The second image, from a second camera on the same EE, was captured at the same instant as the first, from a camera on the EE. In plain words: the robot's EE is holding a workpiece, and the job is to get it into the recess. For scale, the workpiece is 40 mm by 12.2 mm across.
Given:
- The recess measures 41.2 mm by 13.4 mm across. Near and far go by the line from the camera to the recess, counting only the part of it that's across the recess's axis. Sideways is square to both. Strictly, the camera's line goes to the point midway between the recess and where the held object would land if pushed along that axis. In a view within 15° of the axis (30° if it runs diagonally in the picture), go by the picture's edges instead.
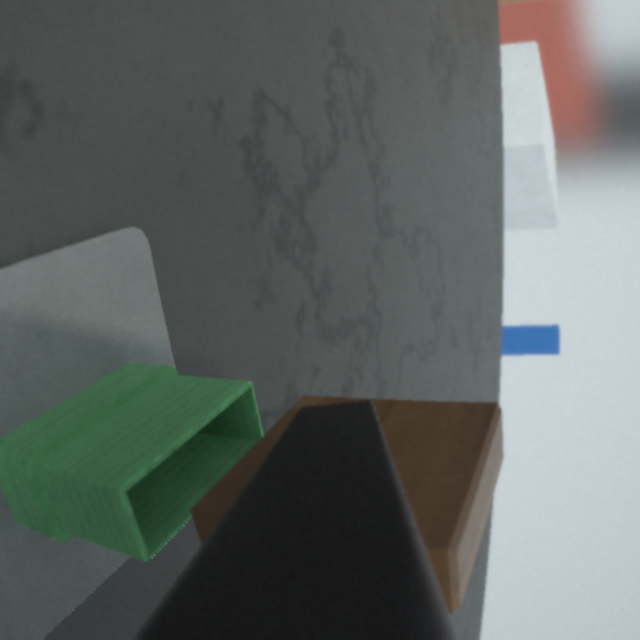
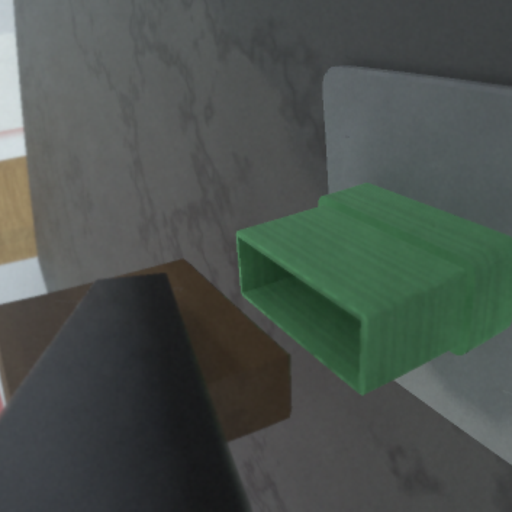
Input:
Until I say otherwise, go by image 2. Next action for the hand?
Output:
It's lined up and straight, so push it straight in.
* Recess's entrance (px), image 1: (204, 463)
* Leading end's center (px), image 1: (256, 473)
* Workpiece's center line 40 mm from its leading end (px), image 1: (482, 495)
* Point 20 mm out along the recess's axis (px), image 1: (298, 478)
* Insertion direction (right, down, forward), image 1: [-0.93, 0.05, 0.36]
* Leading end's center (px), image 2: (234, 327)
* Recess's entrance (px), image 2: (291, 305)
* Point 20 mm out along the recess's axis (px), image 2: (191, 339)
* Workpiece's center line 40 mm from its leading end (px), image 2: (7, 392)
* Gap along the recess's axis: 12 mm
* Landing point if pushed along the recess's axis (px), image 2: (293, 307)
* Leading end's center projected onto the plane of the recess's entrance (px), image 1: (202, 464)

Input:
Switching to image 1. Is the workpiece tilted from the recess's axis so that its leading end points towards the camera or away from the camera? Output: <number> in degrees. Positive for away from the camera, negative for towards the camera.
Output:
-0.1

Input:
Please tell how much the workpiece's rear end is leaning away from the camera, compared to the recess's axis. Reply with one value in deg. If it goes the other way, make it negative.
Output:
0.1
